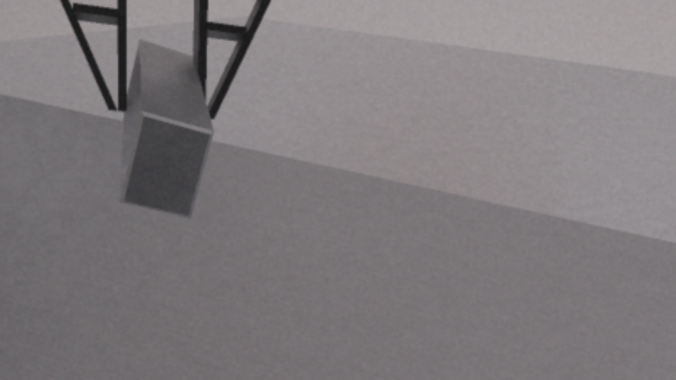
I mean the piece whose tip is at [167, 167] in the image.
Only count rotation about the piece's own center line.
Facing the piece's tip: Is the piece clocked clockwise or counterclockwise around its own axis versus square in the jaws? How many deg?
clockwise, 11°
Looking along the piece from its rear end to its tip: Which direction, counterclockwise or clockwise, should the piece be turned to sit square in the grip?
clockwise
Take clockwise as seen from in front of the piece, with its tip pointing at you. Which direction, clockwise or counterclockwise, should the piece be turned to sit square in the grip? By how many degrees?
counterclockwise, 11°
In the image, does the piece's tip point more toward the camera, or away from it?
toward
